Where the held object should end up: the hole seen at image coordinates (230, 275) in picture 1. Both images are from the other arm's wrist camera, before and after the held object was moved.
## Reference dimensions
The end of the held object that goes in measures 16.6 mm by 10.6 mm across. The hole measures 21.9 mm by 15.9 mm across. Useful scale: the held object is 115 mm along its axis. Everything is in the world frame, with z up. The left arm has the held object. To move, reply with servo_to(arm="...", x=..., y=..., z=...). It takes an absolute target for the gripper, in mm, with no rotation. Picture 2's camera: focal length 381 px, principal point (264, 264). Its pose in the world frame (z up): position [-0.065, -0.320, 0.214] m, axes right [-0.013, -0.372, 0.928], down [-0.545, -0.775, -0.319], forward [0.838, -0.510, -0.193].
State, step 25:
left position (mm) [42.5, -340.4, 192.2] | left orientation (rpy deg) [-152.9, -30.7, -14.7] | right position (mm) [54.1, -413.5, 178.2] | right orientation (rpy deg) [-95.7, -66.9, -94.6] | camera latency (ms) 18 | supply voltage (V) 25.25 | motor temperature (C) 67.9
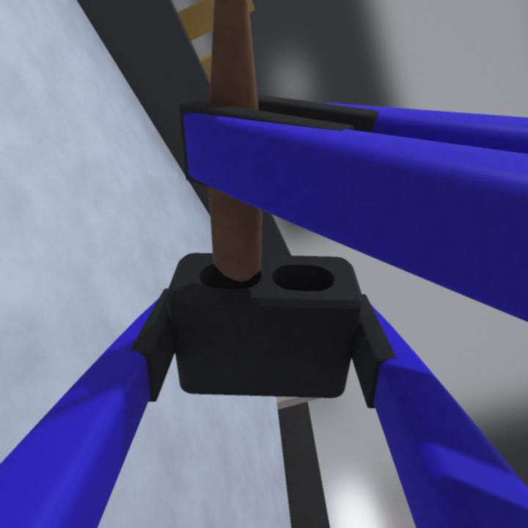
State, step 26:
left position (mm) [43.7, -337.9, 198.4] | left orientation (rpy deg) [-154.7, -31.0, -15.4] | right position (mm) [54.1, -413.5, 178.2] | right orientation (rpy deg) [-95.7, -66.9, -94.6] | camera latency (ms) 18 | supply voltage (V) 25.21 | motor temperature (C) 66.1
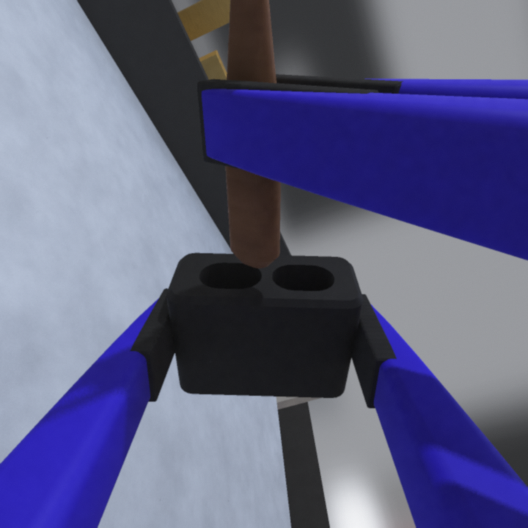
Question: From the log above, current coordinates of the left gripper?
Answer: [43.7, -337.9, 198.4]
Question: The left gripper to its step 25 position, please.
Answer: servo_to(arm="left", x=42.5, y=-340.4, z=192.2)
